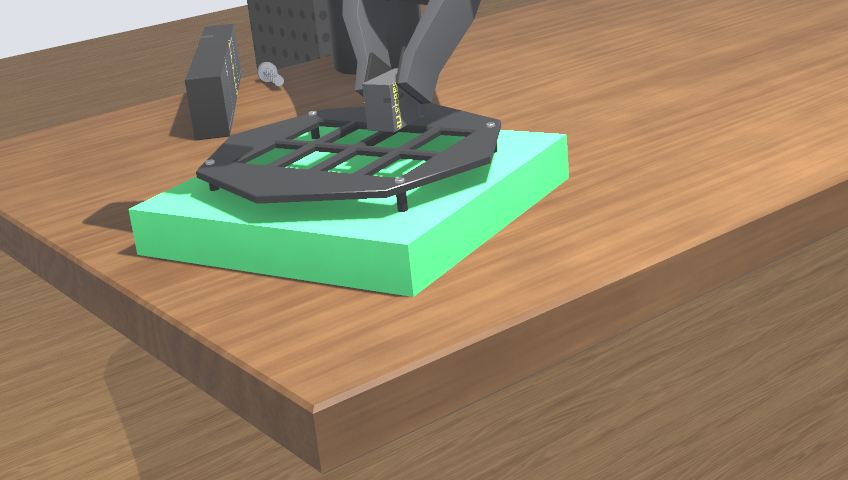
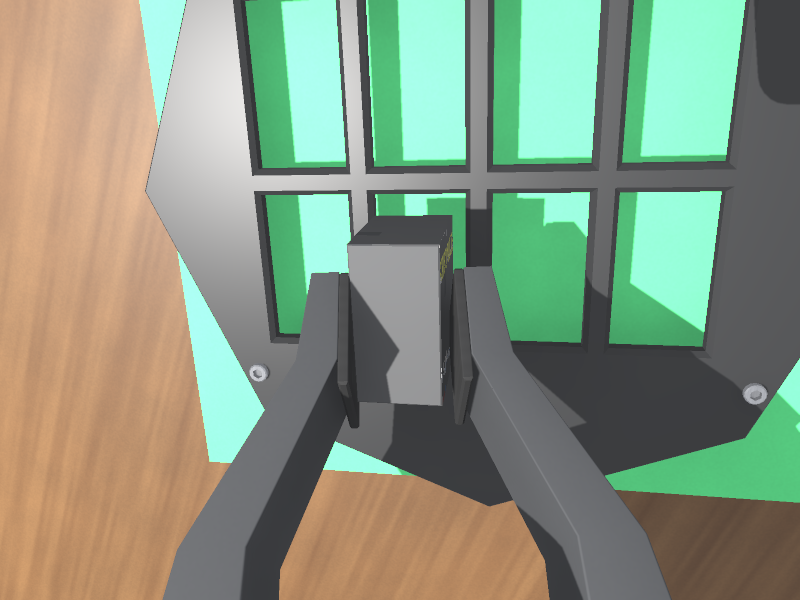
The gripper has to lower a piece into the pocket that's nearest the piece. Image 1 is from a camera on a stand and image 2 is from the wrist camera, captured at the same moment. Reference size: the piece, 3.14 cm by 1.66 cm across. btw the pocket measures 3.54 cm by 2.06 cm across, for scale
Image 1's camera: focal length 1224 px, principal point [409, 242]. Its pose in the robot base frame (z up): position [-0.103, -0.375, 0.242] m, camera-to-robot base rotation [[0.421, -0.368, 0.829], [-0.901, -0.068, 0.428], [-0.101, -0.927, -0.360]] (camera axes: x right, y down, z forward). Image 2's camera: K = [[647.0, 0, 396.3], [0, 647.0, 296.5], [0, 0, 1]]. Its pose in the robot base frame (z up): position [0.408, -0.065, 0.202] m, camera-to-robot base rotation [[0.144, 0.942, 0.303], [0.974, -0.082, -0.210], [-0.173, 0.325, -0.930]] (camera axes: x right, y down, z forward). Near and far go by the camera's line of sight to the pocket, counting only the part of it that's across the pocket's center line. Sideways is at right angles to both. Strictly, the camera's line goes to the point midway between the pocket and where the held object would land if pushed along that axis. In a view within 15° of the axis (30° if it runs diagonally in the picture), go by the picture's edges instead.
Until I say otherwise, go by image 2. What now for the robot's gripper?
It's lined up and straight, so guide it straight in.
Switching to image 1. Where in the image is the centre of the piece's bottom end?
[396, 122]
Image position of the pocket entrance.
[397, 135]
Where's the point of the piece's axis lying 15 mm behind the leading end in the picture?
[393, 95]
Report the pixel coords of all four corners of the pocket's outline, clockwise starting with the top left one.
[362, 144], [398, 125], [430, 127], [396, 147]
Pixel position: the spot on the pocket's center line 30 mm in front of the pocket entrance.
[391, 80]
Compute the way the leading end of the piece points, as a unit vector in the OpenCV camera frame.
[0.10, 0.93, 0.36]
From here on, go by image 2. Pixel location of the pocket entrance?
[420, 272]
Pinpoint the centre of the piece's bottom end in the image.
[415, 285]
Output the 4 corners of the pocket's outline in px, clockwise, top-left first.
[371, 195], [465, 194], [465, 345], [379, 342]
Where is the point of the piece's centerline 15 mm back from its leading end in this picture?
[404, 309]
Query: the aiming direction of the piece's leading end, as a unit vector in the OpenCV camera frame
[0.17, -0.33, 0.93]
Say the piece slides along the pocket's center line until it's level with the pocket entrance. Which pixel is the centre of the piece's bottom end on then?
[419, 276]
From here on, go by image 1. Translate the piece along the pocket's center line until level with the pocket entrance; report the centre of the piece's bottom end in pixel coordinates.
[398, 135]
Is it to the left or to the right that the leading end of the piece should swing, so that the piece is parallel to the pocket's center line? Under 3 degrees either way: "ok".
ok
